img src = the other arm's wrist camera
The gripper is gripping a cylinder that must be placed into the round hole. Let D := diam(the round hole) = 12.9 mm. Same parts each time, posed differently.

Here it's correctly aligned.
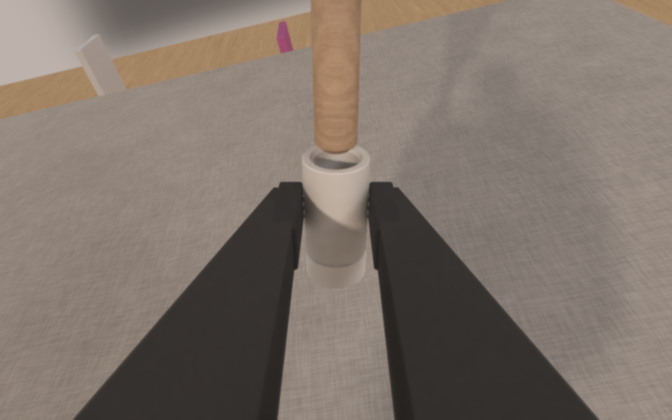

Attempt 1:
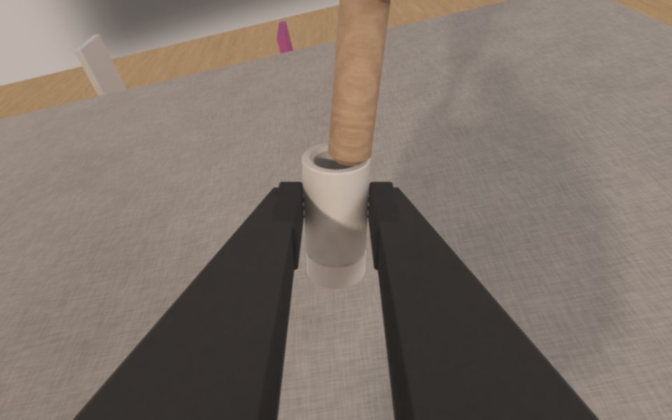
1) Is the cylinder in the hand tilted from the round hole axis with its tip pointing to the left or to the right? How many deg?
5° left

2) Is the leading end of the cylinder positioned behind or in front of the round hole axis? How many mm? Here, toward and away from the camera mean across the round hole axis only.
2.9 mm in front

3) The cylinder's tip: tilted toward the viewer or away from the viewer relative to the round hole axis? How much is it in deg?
4° toward

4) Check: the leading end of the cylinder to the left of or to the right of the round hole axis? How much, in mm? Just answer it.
3.6 mm right

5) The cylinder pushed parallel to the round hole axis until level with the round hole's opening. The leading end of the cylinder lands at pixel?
(348, 161)

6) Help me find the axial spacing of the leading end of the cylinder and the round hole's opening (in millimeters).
0.6

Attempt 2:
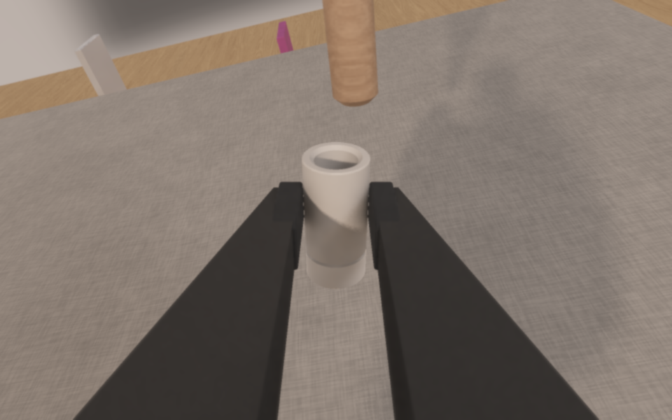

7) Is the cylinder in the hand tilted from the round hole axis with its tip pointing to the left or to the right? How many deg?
6° right

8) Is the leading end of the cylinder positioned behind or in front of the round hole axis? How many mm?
0.4 mm in front

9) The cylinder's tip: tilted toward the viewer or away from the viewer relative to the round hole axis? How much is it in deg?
0°

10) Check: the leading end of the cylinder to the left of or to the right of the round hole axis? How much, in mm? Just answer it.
5.3 mm right

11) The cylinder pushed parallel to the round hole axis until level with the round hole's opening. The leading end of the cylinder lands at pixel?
(354, 157)

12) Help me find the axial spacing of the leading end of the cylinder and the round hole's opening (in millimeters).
16.9

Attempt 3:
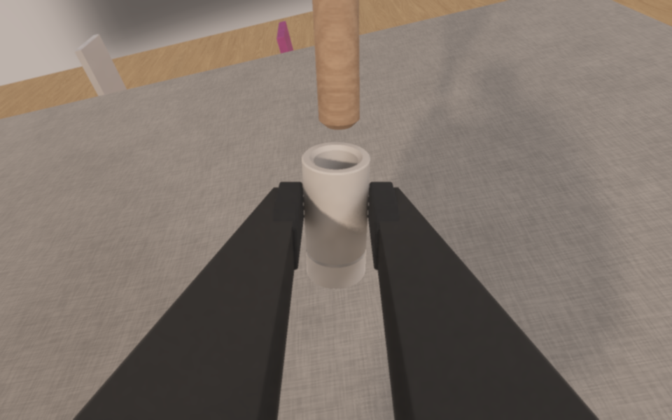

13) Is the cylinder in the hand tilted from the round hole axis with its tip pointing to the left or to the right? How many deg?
2° right

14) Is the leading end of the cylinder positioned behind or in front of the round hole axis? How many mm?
8.7 mm behind

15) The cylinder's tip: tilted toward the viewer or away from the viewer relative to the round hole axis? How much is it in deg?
3° toward

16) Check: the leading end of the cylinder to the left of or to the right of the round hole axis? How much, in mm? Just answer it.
1.0 mm right

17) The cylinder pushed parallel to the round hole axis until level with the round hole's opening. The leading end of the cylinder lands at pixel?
(339, 143)

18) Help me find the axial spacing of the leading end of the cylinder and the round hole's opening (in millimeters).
6.0

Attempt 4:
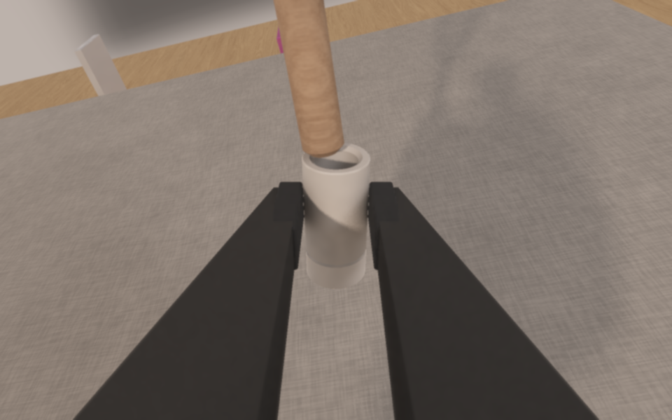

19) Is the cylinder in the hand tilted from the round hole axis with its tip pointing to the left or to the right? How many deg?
8° right

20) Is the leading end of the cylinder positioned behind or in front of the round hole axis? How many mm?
0.1 mm behind

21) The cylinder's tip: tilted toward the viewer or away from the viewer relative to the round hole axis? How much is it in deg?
4° toward

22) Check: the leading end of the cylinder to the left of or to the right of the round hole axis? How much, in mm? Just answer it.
3.3 mm left

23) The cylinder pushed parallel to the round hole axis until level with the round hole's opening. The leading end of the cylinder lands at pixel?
(324, 156)

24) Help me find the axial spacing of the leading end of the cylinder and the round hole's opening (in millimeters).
1.6

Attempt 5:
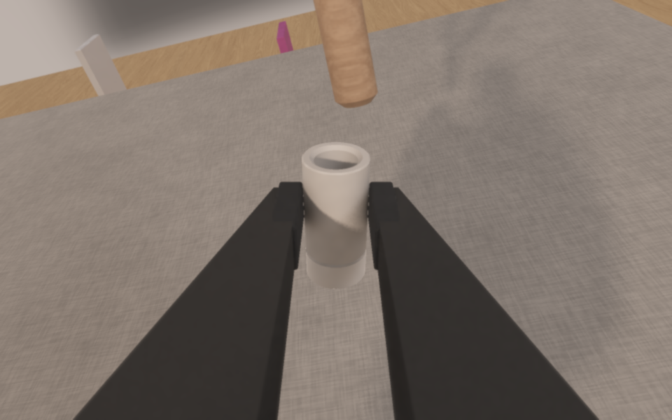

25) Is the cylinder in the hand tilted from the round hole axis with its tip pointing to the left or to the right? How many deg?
12° right

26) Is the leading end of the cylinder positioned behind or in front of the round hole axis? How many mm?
4.5 mm behind

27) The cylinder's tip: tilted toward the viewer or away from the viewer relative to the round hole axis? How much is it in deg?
7° toward

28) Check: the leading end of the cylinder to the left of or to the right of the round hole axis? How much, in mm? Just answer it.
5.9 mm right

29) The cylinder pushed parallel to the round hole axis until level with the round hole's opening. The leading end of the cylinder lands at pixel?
(356, 149)

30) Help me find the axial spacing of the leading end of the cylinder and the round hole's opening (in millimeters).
14.3

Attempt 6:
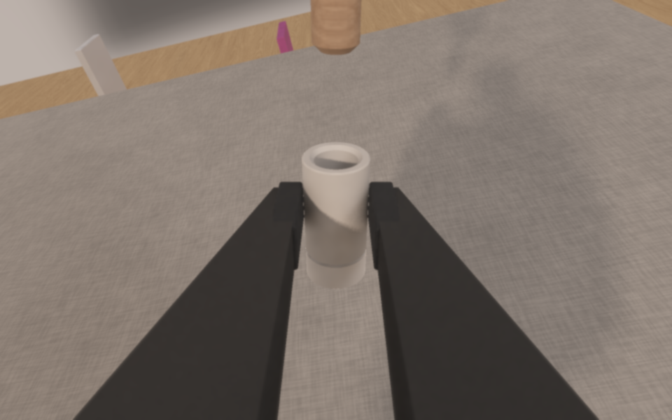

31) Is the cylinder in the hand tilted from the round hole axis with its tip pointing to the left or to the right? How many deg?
0°

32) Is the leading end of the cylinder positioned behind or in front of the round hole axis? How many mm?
0.1 mm in front

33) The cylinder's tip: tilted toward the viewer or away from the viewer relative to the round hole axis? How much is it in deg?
0°

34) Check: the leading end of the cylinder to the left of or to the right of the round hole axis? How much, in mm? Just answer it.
0.0 mm

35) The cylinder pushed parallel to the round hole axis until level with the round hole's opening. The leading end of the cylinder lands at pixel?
(335, 156)

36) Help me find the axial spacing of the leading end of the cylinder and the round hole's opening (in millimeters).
29.9

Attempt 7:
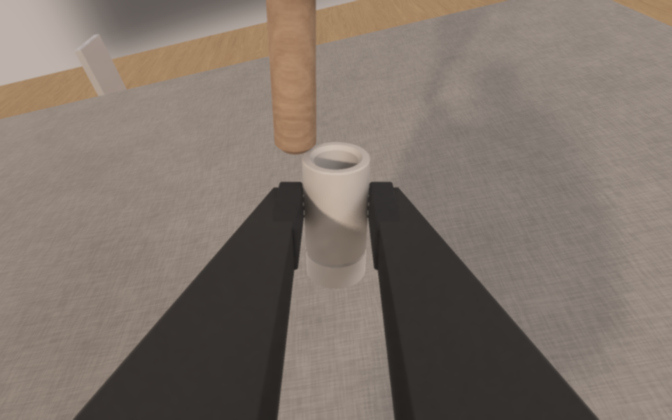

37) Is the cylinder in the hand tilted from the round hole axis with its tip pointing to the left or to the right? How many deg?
1° left

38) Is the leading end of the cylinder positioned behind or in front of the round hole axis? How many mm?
3.8 mm behind

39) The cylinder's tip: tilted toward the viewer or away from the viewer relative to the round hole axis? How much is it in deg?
2° away

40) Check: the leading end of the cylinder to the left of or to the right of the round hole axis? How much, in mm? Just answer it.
11.6 mm left

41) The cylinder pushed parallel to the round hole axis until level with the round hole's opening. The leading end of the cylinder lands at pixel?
(295, 151)

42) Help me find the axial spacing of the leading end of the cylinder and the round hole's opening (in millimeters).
1.1
